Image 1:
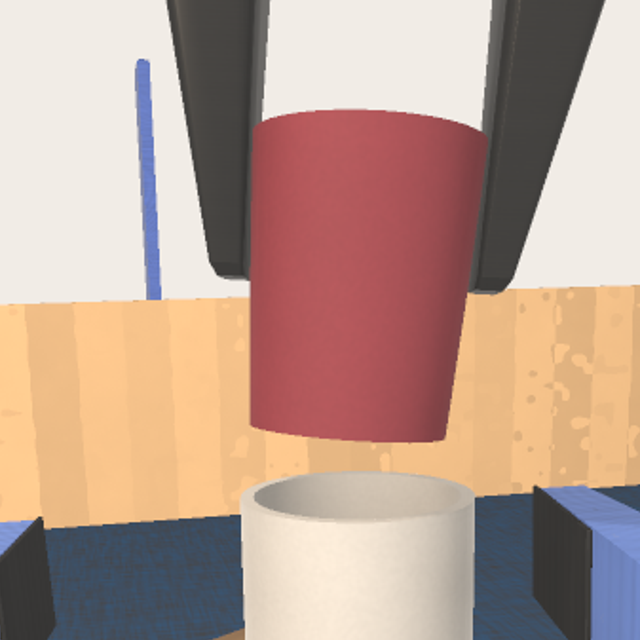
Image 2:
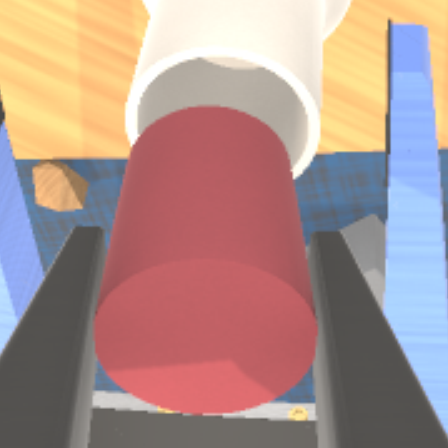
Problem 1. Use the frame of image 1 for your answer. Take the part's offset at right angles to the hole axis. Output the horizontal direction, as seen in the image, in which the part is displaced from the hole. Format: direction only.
left
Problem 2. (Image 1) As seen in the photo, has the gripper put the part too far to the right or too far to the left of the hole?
It has put it too far to the left.
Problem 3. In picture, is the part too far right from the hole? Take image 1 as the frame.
No
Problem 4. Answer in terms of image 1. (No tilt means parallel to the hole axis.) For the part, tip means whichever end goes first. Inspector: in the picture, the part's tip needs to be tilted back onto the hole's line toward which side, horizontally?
Right
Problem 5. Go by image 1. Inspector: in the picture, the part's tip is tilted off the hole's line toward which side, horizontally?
Left
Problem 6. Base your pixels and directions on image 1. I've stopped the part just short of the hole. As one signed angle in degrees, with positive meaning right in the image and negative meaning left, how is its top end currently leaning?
5°
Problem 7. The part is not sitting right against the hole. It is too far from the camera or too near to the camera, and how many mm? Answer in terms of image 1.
Too near to the camera, by 2.3 mm.
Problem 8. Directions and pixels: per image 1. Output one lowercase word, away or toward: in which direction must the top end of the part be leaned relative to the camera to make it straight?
toward
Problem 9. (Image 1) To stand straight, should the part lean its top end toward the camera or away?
toward
